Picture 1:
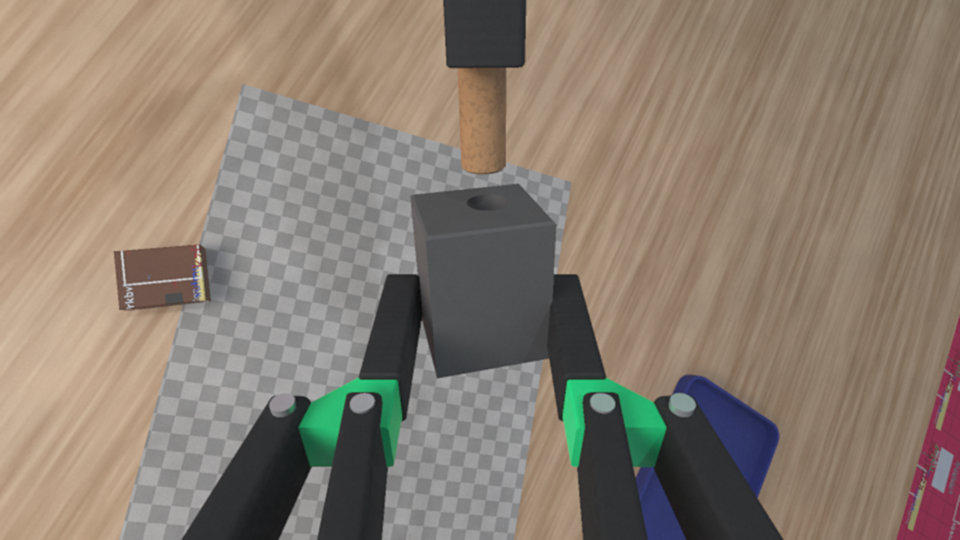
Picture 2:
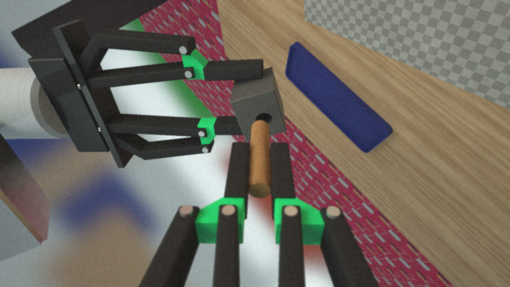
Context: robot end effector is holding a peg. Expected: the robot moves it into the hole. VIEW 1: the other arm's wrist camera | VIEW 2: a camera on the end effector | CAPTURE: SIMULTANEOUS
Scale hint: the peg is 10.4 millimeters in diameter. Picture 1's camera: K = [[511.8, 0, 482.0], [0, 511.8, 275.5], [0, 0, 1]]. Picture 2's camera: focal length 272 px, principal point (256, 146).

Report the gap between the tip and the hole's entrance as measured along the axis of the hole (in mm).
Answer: 9.3 mm

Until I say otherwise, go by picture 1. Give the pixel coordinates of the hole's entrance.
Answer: (488, 202)

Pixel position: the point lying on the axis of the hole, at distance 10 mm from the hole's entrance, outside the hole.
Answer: (487, 162)

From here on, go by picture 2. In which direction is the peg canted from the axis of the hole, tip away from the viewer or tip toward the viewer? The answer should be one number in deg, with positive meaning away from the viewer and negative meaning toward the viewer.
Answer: 0

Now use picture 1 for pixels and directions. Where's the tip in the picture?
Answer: (483, 168)

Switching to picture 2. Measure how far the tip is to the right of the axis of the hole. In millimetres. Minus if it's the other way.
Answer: -2.3

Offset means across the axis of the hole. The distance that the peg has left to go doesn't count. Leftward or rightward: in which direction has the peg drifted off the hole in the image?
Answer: Leftward

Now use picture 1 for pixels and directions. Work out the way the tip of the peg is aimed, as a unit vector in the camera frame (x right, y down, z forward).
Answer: [0.02, 0.87, 0.50]

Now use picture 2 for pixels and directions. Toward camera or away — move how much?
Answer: 0.8 mm away from the camera.

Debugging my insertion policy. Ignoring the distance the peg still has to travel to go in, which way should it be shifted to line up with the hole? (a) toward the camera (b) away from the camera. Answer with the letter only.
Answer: b

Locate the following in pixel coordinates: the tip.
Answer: (260, 127)

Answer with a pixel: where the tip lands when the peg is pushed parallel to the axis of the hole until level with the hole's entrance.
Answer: (260, 119)

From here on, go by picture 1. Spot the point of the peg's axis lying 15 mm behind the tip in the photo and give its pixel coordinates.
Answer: (482, 101)

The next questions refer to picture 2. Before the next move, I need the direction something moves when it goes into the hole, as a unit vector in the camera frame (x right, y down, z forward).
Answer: [0.02, -0.57, 0.82]

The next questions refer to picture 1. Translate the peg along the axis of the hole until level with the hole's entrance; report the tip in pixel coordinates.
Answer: (484, 205)

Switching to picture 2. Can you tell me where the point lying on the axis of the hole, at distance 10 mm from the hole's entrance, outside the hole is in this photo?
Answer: (264, 129)

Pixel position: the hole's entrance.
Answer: (264, 120)
